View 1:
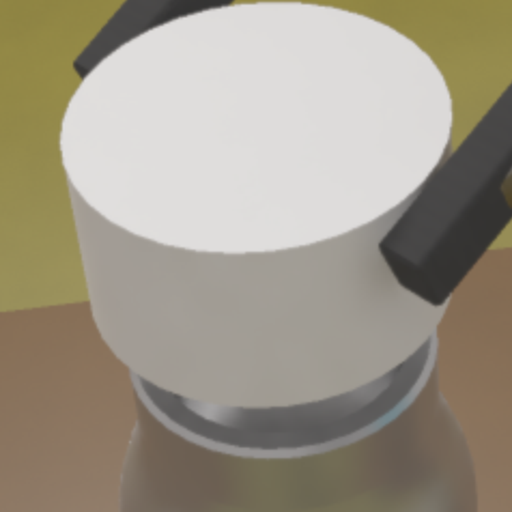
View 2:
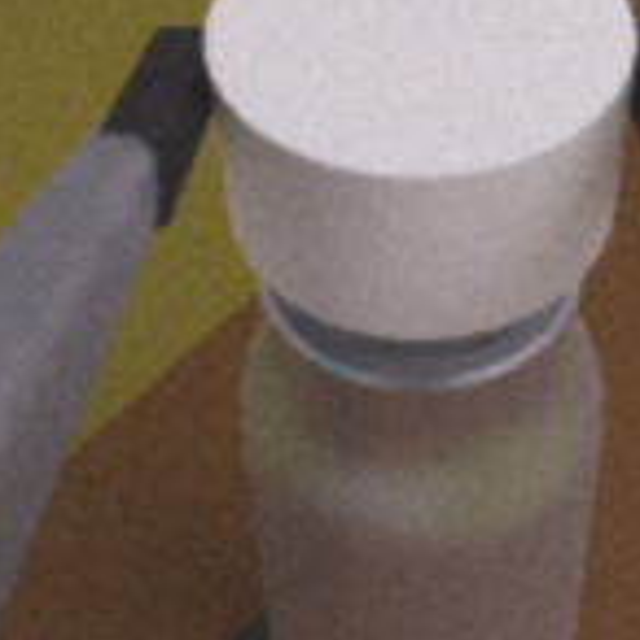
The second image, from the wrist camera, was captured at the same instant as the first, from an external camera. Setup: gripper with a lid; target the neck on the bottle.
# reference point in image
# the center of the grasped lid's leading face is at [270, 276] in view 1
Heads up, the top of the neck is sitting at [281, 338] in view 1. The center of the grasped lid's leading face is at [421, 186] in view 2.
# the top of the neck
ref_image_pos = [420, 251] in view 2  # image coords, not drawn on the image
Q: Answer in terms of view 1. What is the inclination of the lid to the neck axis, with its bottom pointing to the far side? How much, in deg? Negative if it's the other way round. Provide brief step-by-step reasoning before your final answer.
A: If it were straight, the lid would be seen about 47° from end-on
It's seen about 47° from end-on
Its back end leans 47 - 47 = 0°
Final answer: 0
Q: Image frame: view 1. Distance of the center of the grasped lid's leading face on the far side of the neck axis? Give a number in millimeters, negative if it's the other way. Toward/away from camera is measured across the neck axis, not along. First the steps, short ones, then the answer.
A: View 1: bottom at [270, 276], neck at [281, 338]
View 2: bottom at [421, 186], neck at [420, 251]
Let g be the gap along the axis, d the offset away from view 1's camera, and s the offset to the right in view 1
s ≈ -0.5 mm
In view 1 it looks 8.0 mm out along the axis: 0.71 g + 0.7 d = 8.0
In view 2 it looks 7.8 mm out along the axis: 0.66 g - 0.5 d - 0.57 s = 7.8
Solving: g = 11.3 mm, d = -0.1 mm
Final answer: -0.1
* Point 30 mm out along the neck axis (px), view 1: [263, 162]
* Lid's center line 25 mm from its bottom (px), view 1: [254, 122]
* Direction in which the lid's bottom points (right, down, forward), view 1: [0.11, 0.69, 0.72]
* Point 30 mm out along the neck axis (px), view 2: [418, 72]
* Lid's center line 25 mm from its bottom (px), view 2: [420, 26]
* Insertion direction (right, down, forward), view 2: [-0.01, 0.76, 0.65]
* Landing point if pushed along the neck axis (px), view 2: [422, 248]
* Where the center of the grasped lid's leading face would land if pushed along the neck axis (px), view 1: [277, 339]
